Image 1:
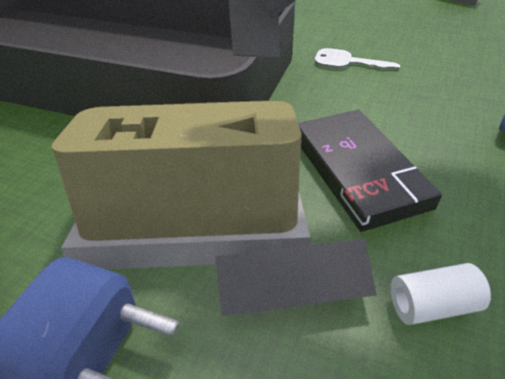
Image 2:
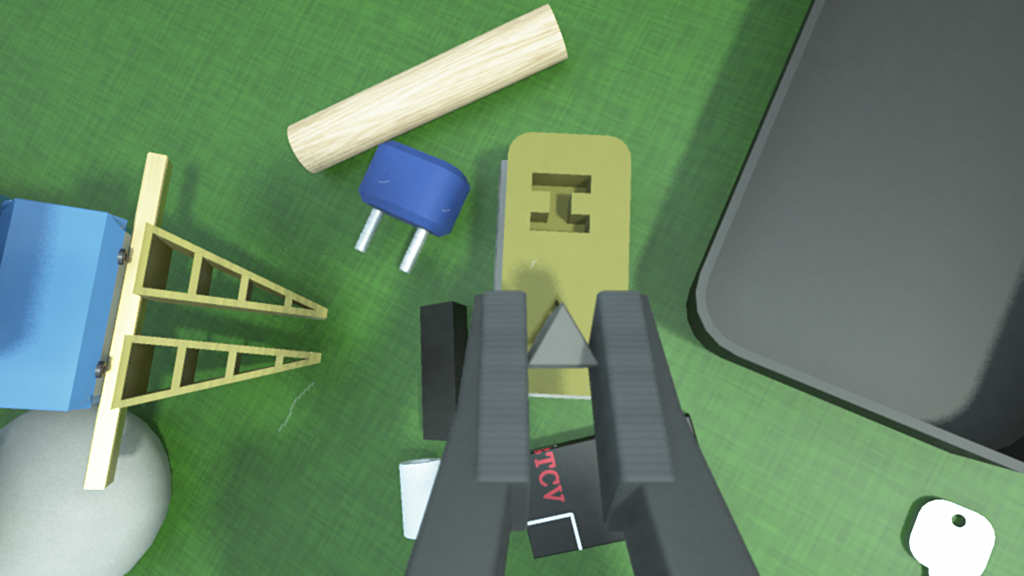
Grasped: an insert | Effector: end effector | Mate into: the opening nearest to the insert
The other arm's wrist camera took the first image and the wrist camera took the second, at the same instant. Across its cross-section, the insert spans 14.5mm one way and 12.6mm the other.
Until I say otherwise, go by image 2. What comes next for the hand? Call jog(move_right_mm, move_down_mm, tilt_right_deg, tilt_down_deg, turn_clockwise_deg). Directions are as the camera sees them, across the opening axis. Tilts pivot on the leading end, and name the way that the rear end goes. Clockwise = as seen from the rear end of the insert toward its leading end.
jog(3.5, -6.6, -2, 2, 3)

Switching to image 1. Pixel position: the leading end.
(261, 53)

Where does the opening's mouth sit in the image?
(241, 123)

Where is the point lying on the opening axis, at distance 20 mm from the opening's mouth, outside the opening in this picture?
(238, 61)

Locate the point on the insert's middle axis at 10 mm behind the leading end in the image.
(260, 17)

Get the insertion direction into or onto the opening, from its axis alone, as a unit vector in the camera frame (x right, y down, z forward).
[0.02, 0.85, 0.53]

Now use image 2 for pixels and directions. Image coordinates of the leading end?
(548, 351)

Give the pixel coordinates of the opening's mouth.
(555, 328)

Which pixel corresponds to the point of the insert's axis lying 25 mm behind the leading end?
(560, 345)

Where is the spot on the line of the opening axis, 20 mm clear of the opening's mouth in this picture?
(561, 324)

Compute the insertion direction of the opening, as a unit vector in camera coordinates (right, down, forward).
[0.00, 0.12, 0.99]

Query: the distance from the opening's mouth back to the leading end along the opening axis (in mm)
23 mm

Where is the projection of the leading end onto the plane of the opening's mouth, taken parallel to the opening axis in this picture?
(543, 352)

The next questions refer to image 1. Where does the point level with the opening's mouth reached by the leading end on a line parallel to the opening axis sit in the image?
(262, 126)

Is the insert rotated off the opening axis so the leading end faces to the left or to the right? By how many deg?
right, 2°

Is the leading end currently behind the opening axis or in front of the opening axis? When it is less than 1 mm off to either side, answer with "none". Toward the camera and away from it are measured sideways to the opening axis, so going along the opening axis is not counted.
in front

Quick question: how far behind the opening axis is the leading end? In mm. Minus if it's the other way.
-3
